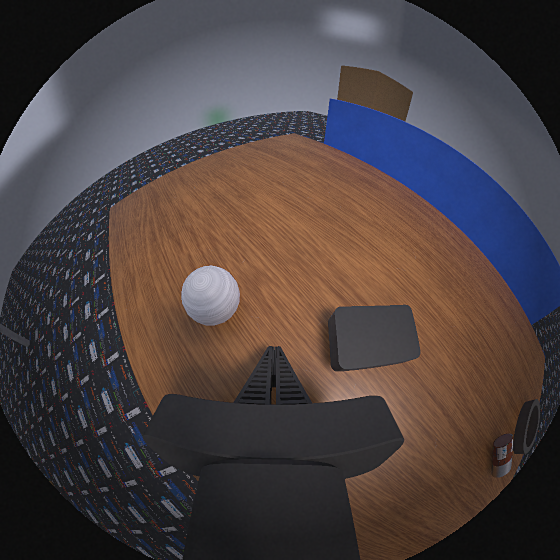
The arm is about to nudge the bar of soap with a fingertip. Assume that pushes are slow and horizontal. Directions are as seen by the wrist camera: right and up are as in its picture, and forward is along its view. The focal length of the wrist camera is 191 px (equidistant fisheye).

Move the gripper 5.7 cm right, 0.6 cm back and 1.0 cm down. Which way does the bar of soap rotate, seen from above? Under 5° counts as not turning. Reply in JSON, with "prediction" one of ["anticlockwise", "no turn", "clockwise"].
{"prediction": "anticlockwise"}
